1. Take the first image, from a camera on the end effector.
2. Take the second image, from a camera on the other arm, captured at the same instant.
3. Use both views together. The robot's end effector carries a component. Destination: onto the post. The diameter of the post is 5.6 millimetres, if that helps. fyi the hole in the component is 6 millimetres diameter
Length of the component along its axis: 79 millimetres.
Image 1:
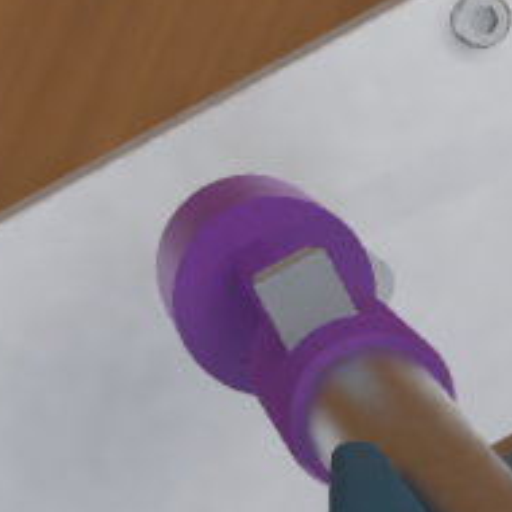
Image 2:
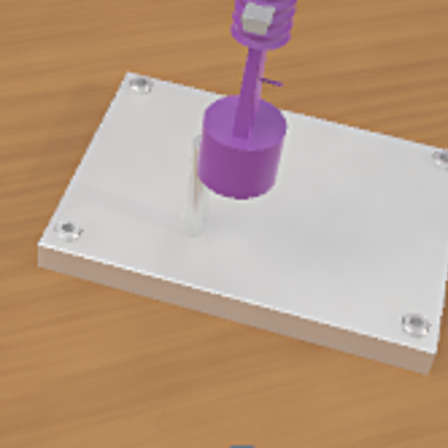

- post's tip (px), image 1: (365, 284)
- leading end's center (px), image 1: (248, 266)
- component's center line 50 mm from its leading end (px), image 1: (374, 416)
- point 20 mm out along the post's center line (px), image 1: (420, 333)
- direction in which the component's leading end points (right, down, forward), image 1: [-0.01, -0.10, 0.99]
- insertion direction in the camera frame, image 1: [-0.01, -0.10, 0.99]
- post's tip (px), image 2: (205, 142)
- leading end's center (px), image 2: (236, 172)
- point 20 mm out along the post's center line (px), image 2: (215, 69)
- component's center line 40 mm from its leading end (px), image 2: (263, 16)
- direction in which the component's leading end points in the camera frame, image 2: [-0.06, 0.70, 0.72]
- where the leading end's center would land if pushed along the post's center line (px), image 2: (236, 172)
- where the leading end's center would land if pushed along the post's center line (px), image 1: (247, 265)

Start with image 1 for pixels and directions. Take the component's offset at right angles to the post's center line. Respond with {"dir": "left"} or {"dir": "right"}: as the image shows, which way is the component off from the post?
{"dir": "left"}

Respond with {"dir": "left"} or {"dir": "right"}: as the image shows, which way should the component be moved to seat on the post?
{"dir": "right"}

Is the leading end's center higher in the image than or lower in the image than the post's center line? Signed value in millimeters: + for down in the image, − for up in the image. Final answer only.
-1.8

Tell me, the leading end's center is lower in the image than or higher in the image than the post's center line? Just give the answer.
higher

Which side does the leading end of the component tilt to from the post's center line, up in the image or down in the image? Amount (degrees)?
0°

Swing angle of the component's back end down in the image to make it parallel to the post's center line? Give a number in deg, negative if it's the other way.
0

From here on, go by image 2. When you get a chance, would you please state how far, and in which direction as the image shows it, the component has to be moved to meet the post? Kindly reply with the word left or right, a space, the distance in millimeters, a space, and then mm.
left 7.6 mm

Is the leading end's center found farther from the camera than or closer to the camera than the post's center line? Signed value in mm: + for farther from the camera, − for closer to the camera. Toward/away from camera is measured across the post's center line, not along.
-8.0

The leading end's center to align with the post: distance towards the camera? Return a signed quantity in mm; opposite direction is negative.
-8.0
